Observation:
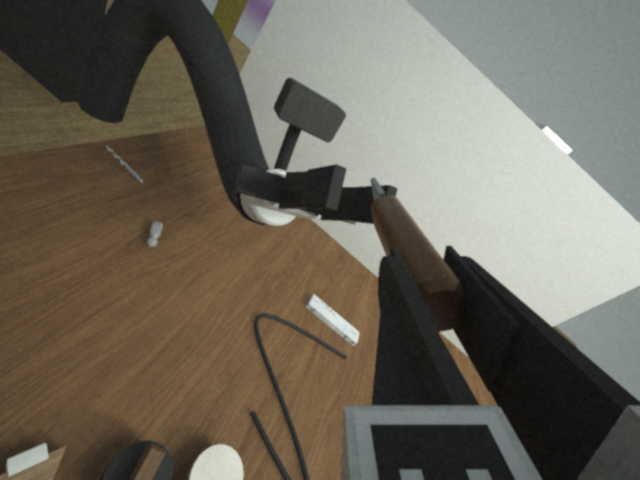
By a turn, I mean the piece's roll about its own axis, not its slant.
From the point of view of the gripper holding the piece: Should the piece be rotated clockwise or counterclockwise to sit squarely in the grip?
Clockwise
